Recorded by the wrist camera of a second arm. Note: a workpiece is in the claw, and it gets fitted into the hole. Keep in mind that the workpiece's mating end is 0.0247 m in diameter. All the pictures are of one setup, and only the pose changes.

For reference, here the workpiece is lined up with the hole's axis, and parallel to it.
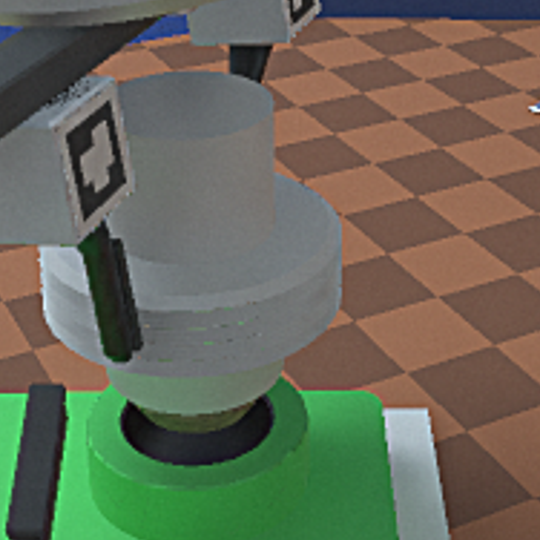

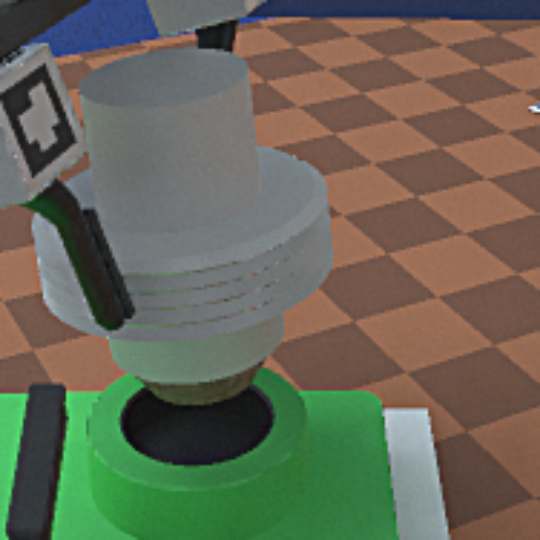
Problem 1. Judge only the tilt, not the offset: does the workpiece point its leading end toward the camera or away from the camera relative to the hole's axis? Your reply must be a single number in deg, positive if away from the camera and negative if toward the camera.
-3
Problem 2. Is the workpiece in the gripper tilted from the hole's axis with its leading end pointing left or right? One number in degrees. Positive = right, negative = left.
5
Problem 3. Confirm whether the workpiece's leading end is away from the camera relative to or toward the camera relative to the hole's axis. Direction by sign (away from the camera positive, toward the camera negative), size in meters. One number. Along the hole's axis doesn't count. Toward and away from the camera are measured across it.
0.0039
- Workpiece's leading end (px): [202, 374]
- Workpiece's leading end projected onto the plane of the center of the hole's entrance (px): [203, 402]
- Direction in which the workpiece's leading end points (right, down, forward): [0.10, 0.94, 0.31]
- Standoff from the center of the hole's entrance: 0.0058 m

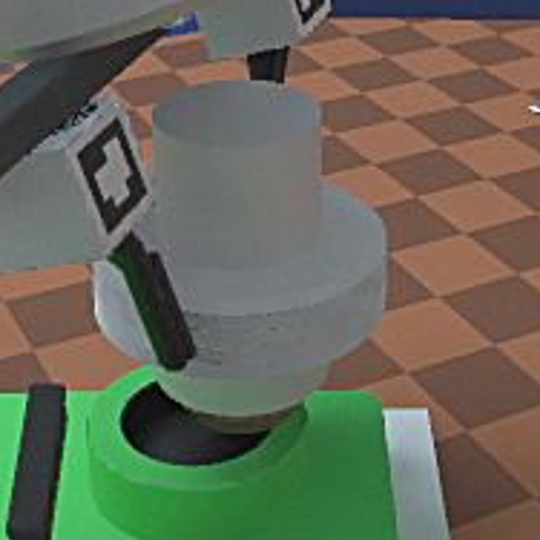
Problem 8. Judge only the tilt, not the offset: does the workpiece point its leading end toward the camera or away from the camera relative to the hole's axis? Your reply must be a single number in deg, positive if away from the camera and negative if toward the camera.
0
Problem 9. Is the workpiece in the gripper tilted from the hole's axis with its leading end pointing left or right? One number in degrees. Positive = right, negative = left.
0
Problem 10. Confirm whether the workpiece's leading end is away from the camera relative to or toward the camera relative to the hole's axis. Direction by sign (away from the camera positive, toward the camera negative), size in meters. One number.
0.0038
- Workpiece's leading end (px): [242, 400]
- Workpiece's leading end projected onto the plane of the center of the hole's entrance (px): [242, 401]
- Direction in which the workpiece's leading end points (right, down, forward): [0.01, 0.93, 0.36]
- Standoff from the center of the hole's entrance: 0.0002 m

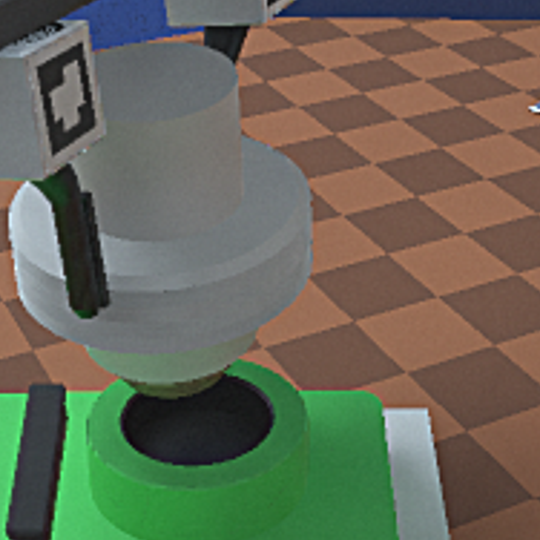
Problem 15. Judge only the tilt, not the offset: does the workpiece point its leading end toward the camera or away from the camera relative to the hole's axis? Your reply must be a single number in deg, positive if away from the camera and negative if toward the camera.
5
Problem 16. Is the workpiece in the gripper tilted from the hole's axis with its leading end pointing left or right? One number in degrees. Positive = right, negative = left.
2
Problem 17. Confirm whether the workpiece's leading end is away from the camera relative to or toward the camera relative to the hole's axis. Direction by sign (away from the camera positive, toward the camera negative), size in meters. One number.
0.0052
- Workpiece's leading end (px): [174, 361]
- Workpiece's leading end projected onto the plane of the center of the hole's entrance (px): [175, 399]
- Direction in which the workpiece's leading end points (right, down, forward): [0.03, 0.90, 0.44]
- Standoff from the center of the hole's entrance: 0.0078 m

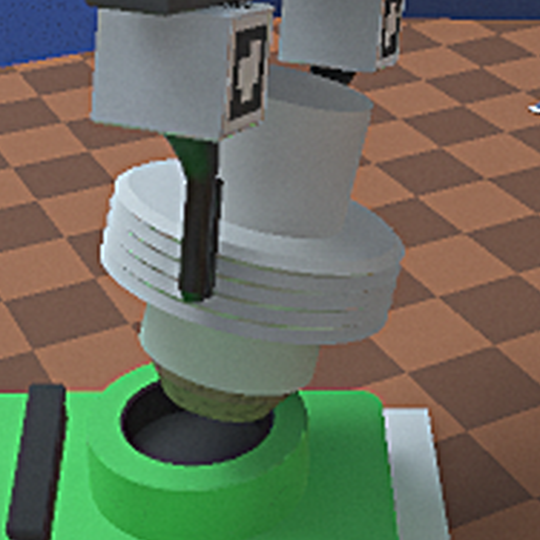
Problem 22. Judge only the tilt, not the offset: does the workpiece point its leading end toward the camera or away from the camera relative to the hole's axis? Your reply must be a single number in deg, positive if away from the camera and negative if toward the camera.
-10
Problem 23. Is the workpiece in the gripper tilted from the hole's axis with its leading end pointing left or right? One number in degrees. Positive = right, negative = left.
-14
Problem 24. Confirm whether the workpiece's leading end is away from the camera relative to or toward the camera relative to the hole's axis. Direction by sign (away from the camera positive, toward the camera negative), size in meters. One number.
-0.0015
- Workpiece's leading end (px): [216, 394]
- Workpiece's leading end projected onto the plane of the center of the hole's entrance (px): [217, 421]
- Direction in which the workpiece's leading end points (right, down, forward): [-0.23, 0.96, 0.18]
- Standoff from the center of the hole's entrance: 0.0054 m

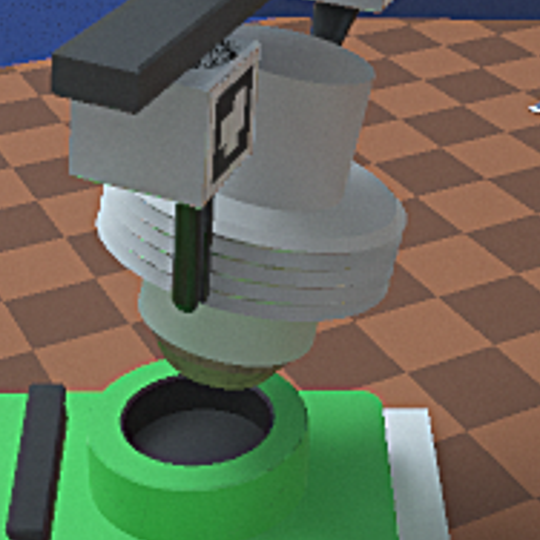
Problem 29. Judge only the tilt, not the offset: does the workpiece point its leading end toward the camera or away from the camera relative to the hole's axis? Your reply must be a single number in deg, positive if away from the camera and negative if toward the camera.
-4
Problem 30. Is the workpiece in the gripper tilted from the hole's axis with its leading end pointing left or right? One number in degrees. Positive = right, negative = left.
-14
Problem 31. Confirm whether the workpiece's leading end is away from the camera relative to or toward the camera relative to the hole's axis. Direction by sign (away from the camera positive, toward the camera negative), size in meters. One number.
-0.0005
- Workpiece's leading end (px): [216, 358]
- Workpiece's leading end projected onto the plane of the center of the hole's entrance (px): [218, 417]
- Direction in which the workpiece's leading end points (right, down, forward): [-0.23, 0.94, 0.26]
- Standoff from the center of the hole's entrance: 0.0118 m

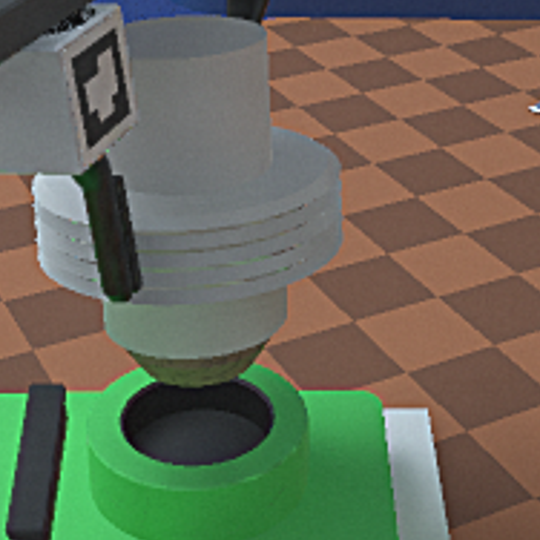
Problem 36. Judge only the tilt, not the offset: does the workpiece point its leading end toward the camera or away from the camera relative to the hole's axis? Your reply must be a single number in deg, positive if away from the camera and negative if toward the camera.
-7
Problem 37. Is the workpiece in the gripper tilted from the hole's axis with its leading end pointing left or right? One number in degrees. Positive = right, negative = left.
1
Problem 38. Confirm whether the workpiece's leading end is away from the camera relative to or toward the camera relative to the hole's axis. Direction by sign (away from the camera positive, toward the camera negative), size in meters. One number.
-0.0040
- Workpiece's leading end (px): [198, 358]
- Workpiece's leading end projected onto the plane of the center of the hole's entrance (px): [201, 430]
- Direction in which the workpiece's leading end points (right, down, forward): [0.04, 0.97, 0.25]
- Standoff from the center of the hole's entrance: 0.0143 m

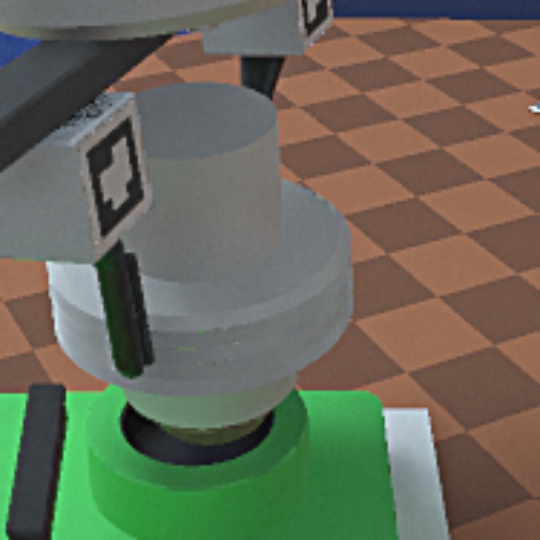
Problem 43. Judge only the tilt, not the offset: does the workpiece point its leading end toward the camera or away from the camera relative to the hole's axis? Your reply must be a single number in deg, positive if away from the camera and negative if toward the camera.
2
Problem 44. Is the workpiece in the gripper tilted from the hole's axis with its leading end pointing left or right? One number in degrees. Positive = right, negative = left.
2
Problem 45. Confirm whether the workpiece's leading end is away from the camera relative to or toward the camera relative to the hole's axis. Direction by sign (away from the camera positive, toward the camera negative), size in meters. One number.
-0.0011
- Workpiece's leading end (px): [212, 408]
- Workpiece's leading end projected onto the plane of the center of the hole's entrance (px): [213, 419]
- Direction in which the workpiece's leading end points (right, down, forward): [0.05, 0.92, 0.39]
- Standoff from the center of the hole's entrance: 0.0022 m
